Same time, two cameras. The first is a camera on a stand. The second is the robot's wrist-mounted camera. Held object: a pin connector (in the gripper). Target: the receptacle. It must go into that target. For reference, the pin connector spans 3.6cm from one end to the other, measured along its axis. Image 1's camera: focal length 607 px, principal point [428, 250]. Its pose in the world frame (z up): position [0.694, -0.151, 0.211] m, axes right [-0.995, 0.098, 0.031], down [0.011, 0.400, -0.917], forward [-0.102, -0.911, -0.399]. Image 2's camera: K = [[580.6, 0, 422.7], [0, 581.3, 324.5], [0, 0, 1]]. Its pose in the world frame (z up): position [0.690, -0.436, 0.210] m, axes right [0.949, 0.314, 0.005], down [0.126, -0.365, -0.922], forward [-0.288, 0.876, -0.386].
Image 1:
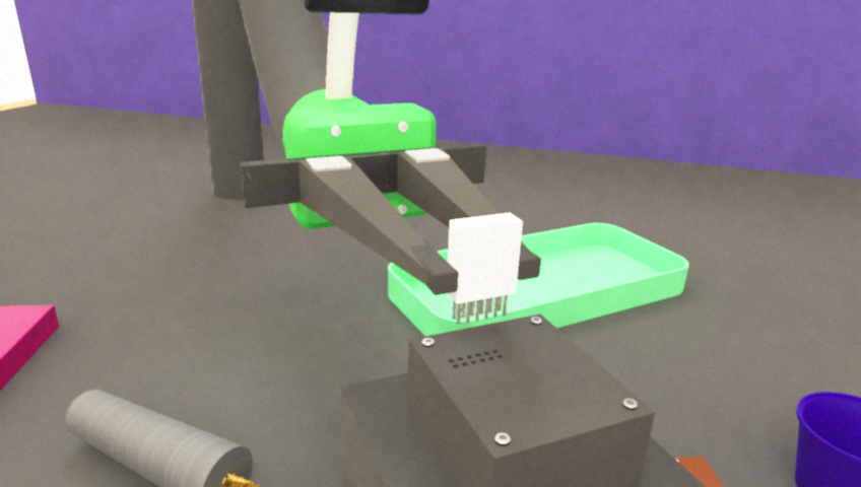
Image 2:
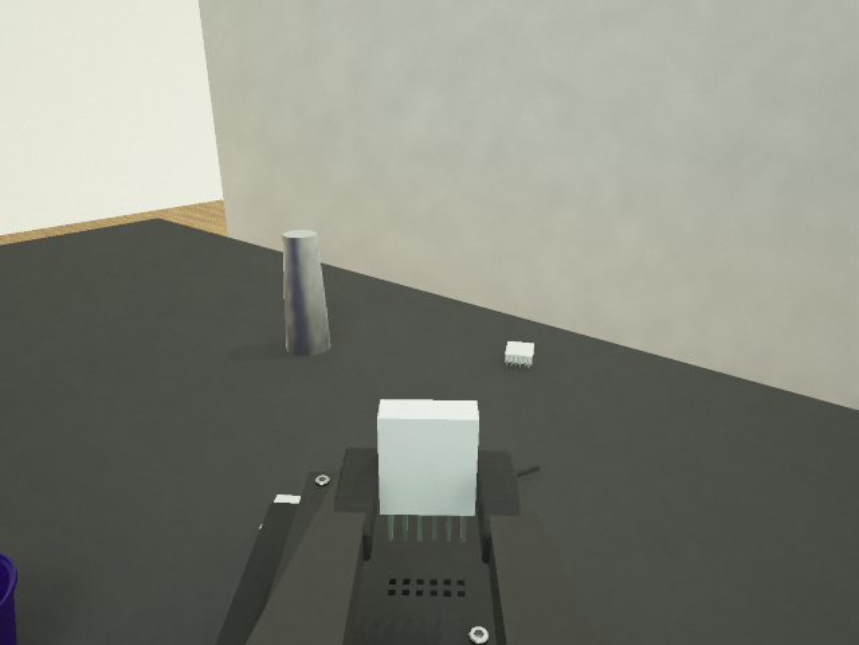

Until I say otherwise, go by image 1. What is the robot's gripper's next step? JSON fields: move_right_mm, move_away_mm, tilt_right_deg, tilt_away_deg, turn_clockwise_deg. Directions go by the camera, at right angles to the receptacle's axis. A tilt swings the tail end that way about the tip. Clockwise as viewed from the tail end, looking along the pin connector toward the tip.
{"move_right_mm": -0.1, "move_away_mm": 0.2, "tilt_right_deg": 0, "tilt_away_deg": 0, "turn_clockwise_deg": 0}

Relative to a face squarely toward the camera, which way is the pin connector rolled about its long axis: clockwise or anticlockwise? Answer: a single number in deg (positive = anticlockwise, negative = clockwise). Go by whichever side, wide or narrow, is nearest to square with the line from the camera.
+29
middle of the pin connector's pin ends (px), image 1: [479, 317]
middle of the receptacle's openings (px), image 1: [475, 358]
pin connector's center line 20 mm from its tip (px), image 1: [483, 264]
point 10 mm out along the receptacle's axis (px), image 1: [477, 334]
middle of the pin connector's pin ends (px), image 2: [427, 534]
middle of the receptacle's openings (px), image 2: [426, 587]
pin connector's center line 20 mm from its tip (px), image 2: [427, 466]
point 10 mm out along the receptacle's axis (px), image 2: [426, 556]
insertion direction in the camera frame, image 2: [-0.01, 0.92, 0.39]
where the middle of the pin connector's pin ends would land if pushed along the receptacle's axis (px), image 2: [426, 586]
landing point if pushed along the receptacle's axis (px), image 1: [476, 358]

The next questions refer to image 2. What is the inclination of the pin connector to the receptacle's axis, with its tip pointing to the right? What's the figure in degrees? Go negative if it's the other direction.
0
